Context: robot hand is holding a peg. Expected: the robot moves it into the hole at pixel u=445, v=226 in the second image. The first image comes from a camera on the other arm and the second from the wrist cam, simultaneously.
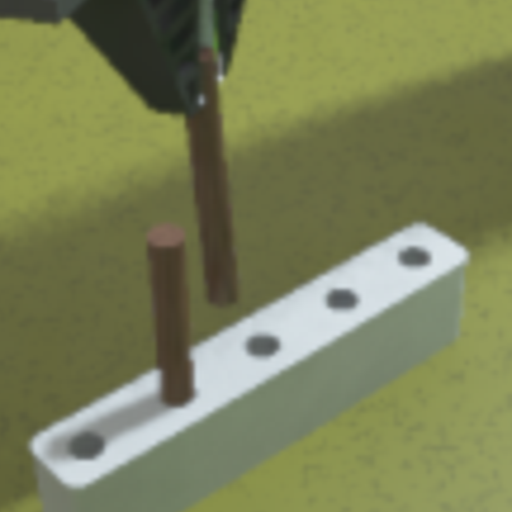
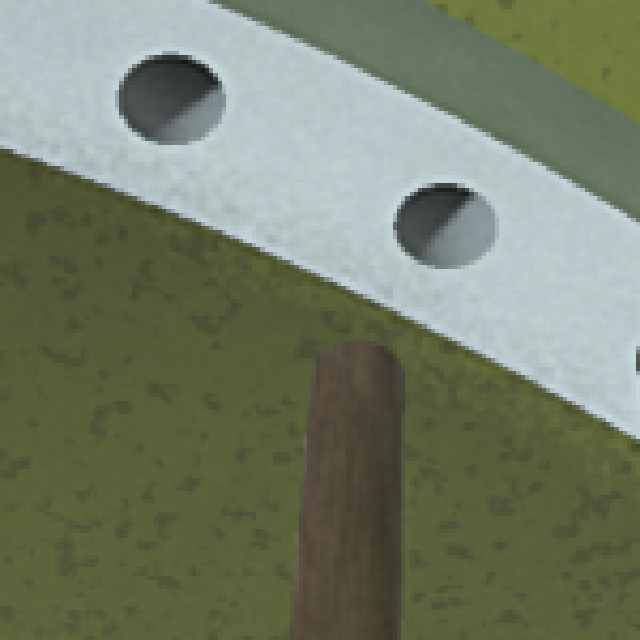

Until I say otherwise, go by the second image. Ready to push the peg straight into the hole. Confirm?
No. Swing the peg's rear end 2 degrees nearer to the camera, pivoting on its leading end. Move the peg 7 mm to the right and 13 mm nearer to the camera. Then slide it straight in.
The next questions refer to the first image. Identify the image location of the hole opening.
(262,345)
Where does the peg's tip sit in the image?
(223,296)
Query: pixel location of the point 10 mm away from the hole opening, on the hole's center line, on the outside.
(261,313)
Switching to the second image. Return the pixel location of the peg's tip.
(357,376)
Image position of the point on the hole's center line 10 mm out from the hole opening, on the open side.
(443,282)
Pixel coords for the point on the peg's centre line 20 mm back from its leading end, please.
(350,525)
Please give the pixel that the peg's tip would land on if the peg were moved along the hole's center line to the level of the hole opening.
(362,338)
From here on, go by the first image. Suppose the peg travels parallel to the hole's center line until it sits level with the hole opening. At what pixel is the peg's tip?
(224,316)
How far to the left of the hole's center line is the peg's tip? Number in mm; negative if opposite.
9
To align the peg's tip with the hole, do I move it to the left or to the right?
Right
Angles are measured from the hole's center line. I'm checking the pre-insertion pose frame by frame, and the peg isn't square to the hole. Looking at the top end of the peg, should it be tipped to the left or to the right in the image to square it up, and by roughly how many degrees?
To the right, about 3°
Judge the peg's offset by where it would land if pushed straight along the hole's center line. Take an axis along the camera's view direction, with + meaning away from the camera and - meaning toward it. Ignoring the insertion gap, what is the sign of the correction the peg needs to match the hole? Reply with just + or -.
-
